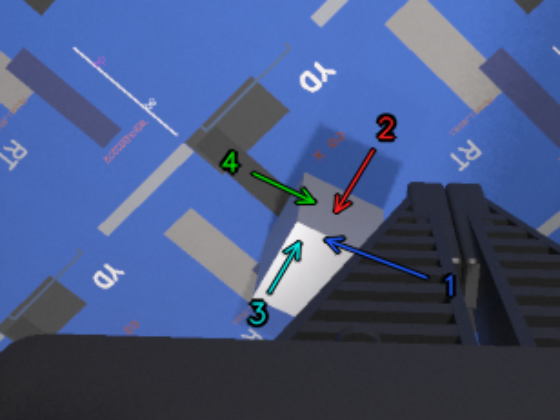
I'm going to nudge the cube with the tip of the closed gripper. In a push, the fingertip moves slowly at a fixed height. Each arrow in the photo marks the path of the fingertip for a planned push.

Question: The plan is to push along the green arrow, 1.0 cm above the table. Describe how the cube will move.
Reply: It slides, and turns clockwise by about 40° (seen from above).
